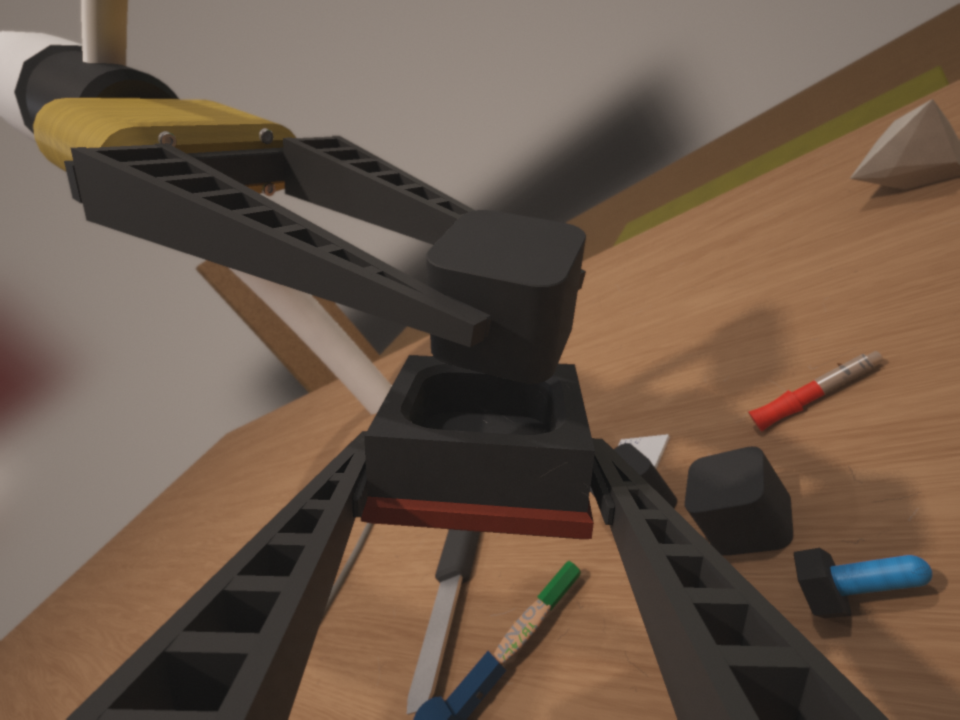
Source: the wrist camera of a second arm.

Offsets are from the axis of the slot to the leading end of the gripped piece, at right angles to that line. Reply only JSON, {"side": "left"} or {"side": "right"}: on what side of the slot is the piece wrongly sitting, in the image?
{"side": "right"}
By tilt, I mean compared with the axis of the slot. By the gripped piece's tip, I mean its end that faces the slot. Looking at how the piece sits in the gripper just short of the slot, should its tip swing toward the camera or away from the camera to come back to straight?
Its tip should swing 17° toward the camera.
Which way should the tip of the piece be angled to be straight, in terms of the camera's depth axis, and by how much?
Toward the camera, 17°
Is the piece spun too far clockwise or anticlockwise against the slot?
clockwise
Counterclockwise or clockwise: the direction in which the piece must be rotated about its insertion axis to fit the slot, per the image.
counterclockwise
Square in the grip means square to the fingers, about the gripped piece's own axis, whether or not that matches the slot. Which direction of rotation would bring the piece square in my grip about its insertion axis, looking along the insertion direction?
Clockwise
